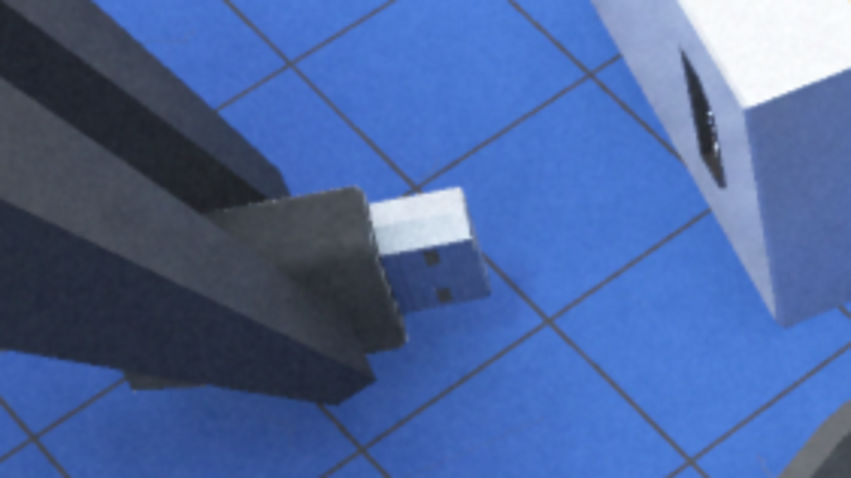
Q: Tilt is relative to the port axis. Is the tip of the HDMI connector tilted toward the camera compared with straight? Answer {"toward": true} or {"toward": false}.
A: {"toward": true}

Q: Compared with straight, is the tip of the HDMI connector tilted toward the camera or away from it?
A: The tip is tilted 7.7° toward the camera.

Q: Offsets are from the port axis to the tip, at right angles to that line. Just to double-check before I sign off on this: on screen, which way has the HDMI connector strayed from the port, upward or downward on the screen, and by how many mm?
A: Downward, 2.9 mm

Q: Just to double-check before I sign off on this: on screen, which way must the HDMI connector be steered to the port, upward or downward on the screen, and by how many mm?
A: Upward, 2.9 mm

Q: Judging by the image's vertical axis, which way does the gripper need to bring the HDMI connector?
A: Up

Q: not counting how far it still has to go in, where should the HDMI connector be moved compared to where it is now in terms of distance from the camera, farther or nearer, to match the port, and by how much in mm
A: nearer, 3.9 mm

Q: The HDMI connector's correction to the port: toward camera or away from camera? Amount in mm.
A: Toward camera, 3.9 mm.

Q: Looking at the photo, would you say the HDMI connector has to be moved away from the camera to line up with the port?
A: No

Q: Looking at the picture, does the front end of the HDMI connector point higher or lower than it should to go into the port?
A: lower

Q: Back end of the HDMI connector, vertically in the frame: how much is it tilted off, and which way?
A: 10.9°, up
